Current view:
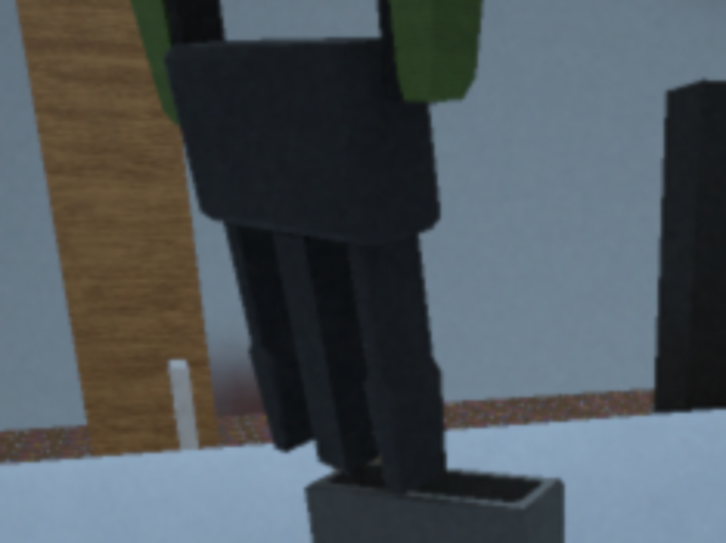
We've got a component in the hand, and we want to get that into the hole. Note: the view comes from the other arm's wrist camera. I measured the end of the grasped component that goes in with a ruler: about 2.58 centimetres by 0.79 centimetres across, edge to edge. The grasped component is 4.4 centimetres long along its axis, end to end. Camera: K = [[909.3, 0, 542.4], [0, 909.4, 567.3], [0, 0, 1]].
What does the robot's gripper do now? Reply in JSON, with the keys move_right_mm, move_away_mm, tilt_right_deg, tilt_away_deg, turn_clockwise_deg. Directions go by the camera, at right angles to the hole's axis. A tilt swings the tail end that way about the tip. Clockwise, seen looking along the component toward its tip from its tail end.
{"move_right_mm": 8.7, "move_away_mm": -3.5, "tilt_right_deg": 2, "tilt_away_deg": 8, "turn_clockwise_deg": -17}

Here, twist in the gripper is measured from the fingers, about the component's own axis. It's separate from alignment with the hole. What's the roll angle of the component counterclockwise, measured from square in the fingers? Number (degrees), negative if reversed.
0

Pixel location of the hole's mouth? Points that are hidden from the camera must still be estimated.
(433, 481)

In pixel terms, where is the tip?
(358, 458)

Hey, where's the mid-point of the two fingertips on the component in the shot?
(302, 114)

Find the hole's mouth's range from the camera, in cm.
11.2 cm

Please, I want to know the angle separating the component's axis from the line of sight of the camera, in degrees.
65°

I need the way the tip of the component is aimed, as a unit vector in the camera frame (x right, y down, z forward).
[0.05, 0.84, 0.54]

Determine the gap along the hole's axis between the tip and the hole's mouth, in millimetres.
3 mm

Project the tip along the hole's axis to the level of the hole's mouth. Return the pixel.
(360, 479)
